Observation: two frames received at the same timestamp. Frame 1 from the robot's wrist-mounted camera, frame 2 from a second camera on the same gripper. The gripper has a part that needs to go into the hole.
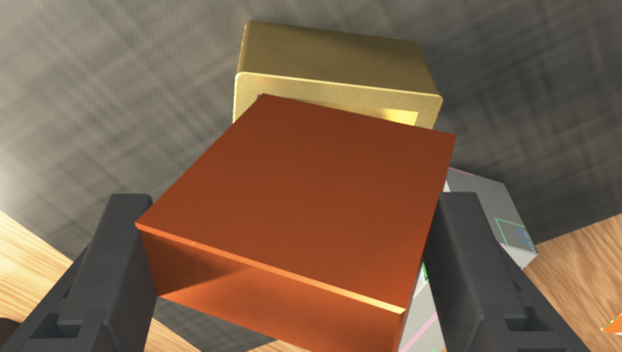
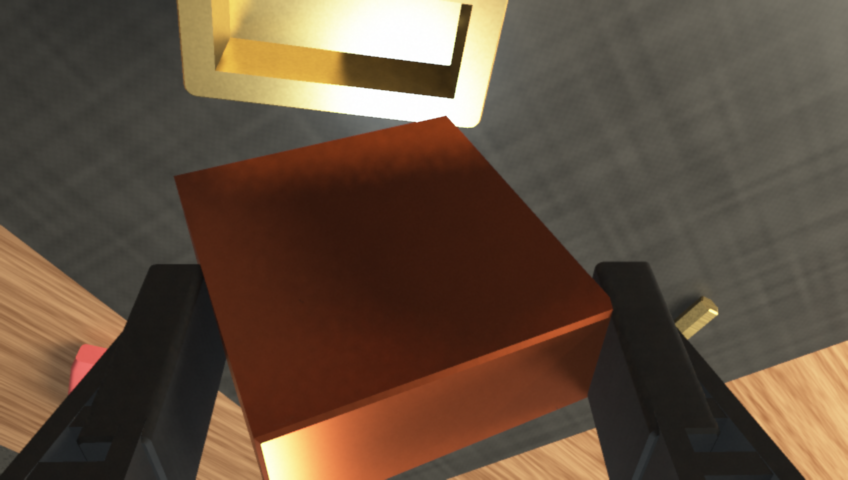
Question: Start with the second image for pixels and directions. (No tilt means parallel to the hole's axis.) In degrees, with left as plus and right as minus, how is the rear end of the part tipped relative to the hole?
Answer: -23°
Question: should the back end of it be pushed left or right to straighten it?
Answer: left
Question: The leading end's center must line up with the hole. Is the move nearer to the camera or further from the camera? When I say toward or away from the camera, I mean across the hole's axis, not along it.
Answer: Nearer
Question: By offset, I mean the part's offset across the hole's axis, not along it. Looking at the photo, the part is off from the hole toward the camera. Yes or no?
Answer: No
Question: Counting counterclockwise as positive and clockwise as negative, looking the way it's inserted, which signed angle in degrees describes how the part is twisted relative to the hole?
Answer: 7°
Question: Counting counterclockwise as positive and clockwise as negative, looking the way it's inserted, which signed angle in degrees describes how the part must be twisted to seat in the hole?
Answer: -7°
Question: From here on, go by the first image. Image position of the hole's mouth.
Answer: x=333, y=131
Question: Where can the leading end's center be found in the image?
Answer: x=352, y=144
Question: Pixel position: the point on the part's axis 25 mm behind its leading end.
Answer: x=318, y=202
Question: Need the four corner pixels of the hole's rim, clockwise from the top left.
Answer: x=257, y=94, x=418, y=112, x=400, y=164, x=252, y=149
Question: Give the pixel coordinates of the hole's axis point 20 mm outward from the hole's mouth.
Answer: x=337, y=169
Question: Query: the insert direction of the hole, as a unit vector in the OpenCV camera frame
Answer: [-0.03, -0.64, 0.77]
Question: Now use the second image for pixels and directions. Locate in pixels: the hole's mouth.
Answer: x=340, y=38
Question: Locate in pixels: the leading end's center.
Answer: x=322, y=186
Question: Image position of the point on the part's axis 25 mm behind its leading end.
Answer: x=370, y=271
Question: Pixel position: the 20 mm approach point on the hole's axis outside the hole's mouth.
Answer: x=333, y=83
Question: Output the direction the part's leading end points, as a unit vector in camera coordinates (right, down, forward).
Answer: [-0.42, -0.61, 0.67]
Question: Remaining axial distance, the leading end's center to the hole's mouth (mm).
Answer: 29.8 mm
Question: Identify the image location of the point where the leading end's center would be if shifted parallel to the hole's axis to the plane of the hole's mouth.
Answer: x=334, y=108
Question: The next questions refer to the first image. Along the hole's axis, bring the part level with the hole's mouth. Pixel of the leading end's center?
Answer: x=343, y=87
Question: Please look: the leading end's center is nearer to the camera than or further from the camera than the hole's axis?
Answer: Nearer
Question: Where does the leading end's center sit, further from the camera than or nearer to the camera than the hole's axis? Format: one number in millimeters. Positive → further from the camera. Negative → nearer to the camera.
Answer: -15.7
